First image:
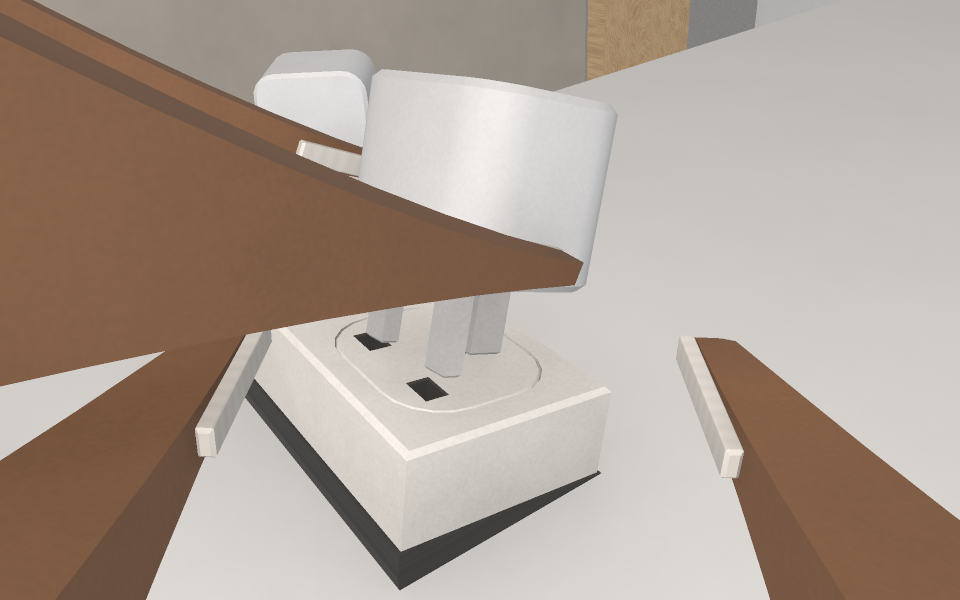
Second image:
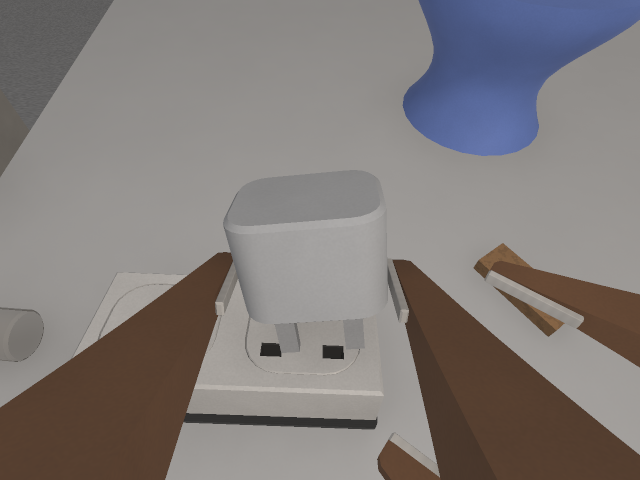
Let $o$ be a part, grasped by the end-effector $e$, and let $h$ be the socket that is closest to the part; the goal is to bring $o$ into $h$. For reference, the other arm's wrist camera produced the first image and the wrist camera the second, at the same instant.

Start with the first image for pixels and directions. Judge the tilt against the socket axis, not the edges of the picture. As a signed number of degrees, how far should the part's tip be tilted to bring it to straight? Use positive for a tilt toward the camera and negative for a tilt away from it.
-14°

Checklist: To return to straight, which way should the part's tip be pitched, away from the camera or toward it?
The tip should be pitched 14° away from the camera.

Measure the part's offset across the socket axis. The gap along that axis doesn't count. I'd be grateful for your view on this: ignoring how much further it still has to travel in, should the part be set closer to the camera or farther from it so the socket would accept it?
farther

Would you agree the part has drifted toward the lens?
Yes

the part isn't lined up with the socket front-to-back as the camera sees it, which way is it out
forward, toward the camera

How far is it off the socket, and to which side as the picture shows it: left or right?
2.6 mm to the right

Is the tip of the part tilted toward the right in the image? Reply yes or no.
no

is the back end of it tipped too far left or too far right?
right

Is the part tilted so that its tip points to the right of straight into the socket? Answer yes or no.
no
